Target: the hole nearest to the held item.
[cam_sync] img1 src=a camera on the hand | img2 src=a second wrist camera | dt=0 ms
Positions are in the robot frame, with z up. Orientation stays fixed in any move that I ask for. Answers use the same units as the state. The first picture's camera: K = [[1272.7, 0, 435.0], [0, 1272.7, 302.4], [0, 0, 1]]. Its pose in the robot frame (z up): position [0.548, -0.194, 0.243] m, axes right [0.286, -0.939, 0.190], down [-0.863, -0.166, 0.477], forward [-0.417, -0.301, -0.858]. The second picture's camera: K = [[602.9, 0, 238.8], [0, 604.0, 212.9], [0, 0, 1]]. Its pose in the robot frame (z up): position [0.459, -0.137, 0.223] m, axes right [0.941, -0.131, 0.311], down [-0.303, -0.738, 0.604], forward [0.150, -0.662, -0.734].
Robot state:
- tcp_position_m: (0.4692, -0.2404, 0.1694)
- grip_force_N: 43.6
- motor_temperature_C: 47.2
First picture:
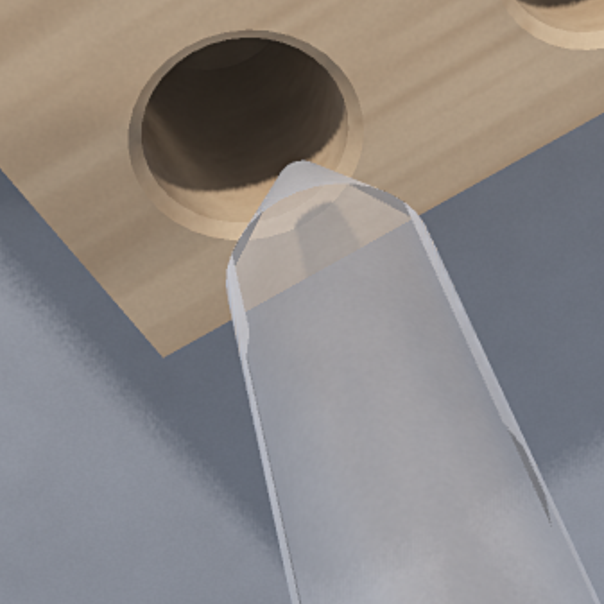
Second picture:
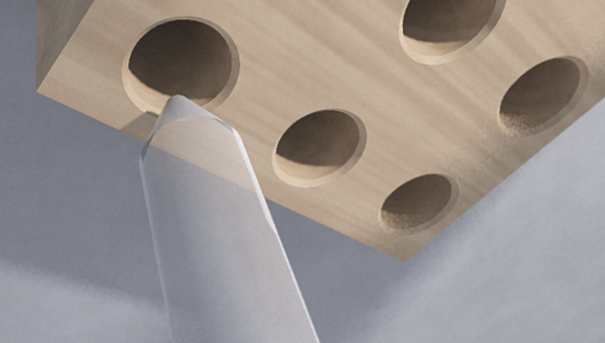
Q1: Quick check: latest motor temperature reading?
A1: 47.2 C

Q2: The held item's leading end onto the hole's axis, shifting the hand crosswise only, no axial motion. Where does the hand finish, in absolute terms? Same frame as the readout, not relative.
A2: (0.4728, -0.2319, 0.1705)
